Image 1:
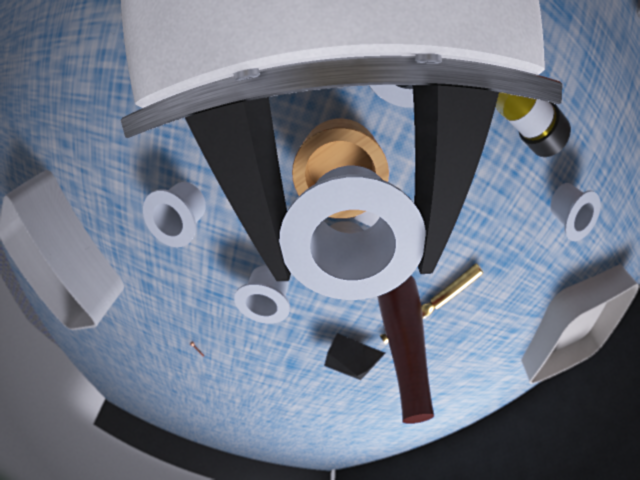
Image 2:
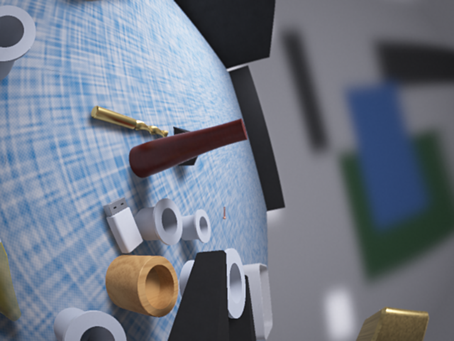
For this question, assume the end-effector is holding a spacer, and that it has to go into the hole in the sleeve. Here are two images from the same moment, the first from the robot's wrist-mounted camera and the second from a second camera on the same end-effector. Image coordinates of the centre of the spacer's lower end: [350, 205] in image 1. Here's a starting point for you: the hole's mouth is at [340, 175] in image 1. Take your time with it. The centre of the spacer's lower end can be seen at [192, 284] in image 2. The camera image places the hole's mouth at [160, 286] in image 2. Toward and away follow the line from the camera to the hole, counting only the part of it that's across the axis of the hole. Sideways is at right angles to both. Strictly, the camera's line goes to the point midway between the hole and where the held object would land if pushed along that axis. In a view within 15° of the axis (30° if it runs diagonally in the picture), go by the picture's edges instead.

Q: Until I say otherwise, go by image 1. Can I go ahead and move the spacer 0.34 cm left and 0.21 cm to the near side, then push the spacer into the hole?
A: Yes. It's already straight, so go ahead.
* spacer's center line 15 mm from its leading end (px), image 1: [352, 228]
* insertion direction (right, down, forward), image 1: [0.07, -0.55, 0.83]
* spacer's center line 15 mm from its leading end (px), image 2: [217, 284]
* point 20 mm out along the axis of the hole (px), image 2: [188, 288]
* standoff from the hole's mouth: 2.48 cm
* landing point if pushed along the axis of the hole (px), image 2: [158, 282]
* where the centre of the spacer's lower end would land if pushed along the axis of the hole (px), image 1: [348, 180]
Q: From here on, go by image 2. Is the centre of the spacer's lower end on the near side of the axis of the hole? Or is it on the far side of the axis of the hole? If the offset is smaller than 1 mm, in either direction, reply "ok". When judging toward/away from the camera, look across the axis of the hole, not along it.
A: near side
